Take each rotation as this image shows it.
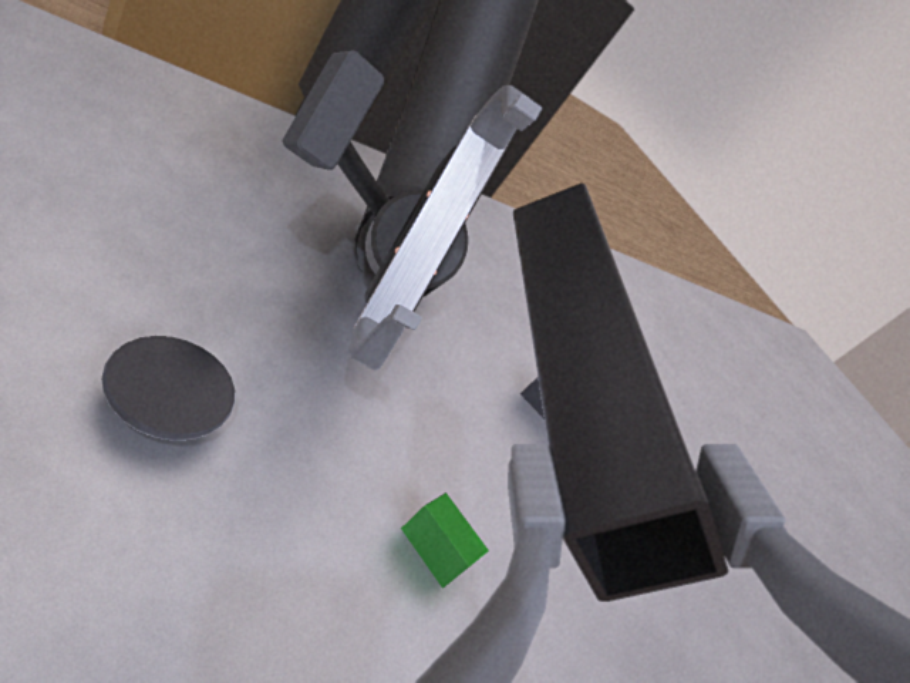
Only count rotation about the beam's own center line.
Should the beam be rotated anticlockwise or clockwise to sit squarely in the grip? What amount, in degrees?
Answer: 24° clockwise
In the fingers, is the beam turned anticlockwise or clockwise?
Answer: anticlockwise
